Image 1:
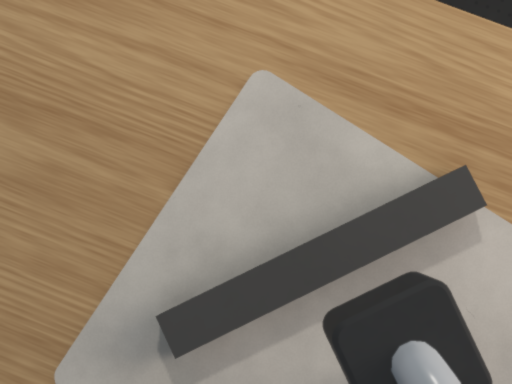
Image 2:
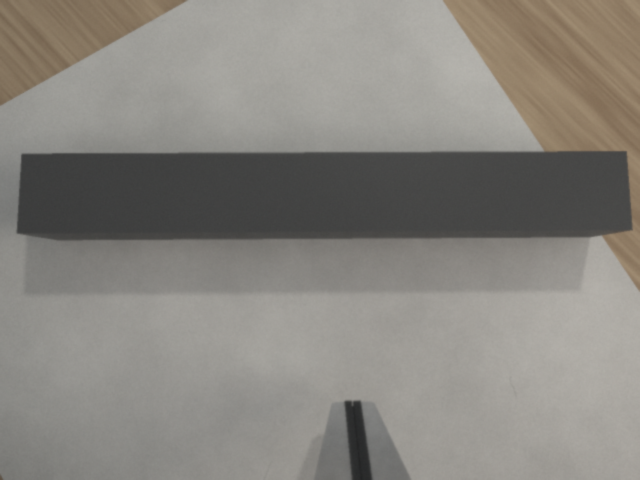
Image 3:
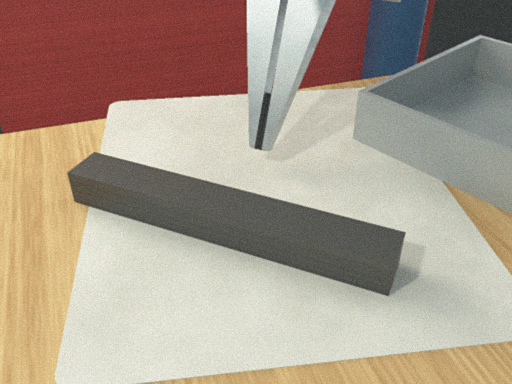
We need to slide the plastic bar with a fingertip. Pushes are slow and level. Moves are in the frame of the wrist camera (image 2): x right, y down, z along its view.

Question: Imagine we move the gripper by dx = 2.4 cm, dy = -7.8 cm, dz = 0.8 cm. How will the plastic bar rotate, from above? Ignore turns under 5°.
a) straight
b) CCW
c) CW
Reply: b

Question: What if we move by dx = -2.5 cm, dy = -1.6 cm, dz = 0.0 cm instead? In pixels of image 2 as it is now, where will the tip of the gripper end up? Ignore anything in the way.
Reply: (268, 356)
